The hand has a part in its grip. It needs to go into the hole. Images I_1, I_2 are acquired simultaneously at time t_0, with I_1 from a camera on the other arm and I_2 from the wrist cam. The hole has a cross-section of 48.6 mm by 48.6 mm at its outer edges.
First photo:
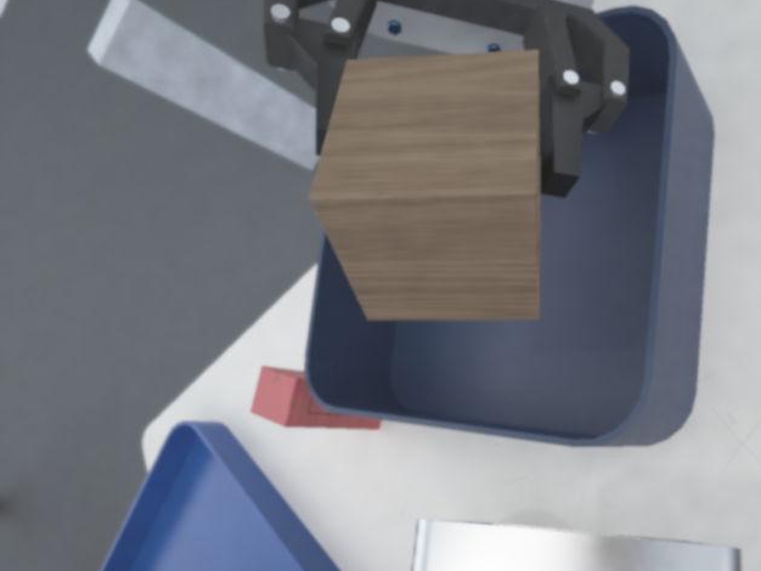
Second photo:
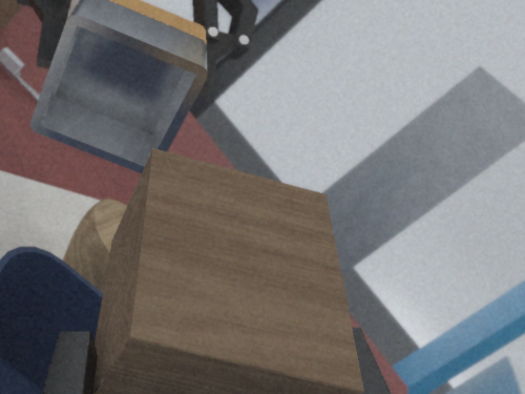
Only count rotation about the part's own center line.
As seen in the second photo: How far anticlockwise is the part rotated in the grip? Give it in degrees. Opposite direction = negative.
-21
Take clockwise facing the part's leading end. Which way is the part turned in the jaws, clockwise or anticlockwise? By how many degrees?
21° anticlockwise
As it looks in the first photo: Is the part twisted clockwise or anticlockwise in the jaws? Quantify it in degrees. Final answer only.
21° anticlockwise
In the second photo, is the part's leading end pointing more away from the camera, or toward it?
Away
